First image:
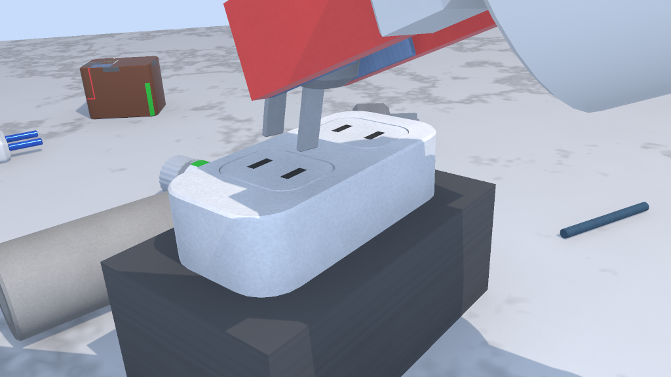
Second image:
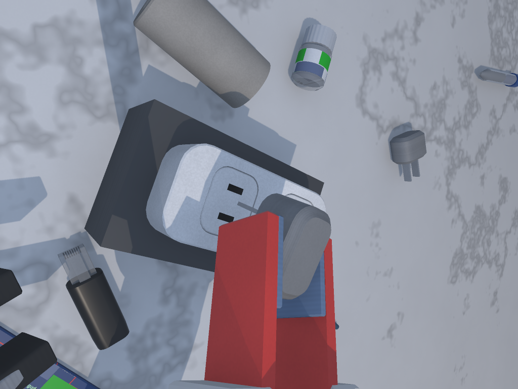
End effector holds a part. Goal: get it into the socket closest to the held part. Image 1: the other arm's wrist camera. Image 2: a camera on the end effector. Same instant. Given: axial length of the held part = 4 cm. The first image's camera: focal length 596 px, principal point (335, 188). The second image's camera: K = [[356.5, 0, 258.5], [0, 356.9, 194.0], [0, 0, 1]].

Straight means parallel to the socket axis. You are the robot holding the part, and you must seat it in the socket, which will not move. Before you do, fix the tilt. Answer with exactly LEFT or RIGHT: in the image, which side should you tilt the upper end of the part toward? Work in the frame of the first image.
LEFT
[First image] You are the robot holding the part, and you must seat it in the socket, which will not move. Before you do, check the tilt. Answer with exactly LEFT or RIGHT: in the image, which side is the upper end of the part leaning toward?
RIGHT
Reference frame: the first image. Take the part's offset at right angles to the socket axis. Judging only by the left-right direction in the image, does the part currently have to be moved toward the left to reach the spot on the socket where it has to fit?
Yes
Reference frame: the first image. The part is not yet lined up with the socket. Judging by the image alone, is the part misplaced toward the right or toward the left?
Toward the right
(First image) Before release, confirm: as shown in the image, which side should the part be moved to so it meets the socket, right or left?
Left
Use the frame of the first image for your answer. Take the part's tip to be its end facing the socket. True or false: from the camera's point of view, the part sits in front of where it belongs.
True
